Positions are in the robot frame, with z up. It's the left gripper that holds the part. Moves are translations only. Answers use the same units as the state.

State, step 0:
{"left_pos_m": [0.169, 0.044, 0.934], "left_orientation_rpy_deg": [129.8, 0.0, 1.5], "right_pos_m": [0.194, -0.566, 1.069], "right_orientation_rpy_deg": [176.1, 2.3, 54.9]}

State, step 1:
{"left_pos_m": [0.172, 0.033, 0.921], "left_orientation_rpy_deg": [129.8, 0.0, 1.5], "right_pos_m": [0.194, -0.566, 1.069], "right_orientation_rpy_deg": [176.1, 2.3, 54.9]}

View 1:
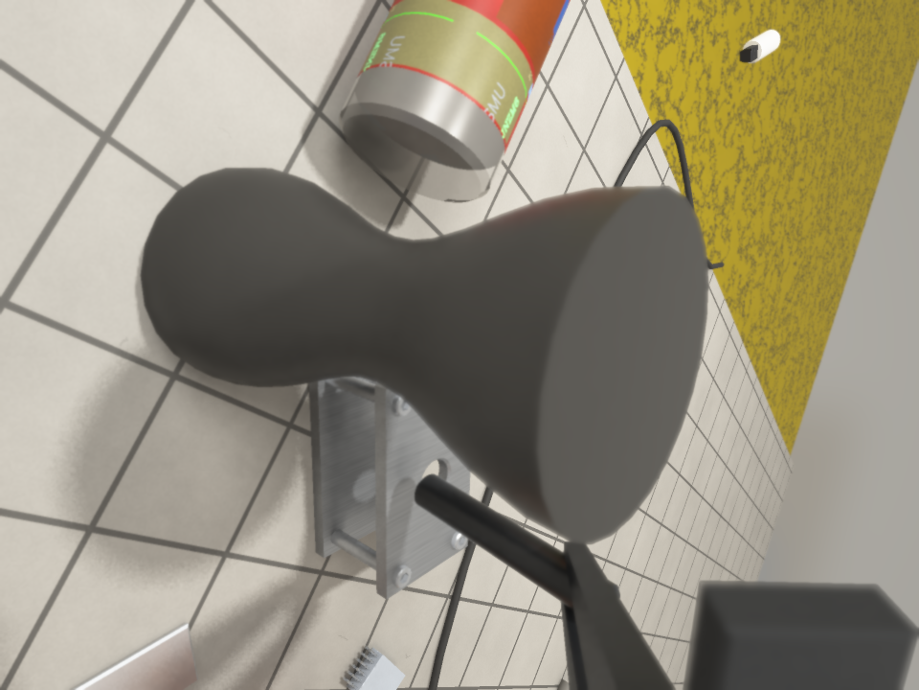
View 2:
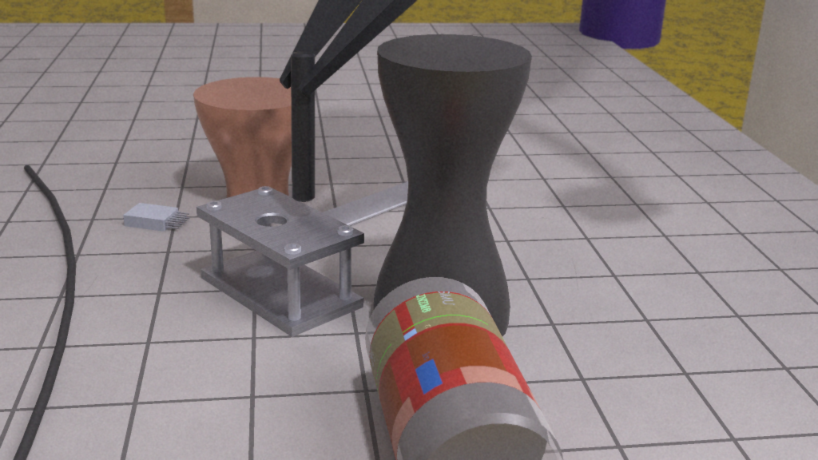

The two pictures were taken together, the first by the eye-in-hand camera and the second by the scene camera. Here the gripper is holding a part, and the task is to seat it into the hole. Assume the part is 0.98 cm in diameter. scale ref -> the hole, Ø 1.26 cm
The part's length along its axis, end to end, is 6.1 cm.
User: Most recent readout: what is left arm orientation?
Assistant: [129.8, 0.0, 1.5]
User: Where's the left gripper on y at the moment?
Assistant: 0.033
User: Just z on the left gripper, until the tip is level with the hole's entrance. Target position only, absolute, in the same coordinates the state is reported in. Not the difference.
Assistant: [0.172, 0.033, 0.913]
